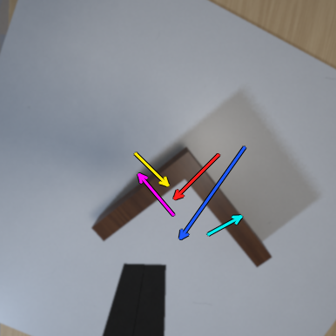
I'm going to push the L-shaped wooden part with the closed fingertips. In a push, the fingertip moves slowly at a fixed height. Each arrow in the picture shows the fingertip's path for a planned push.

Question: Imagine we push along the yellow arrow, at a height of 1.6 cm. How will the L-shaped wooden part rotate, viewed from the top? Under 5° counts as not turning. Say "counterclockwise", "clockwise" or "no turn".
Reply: no turn
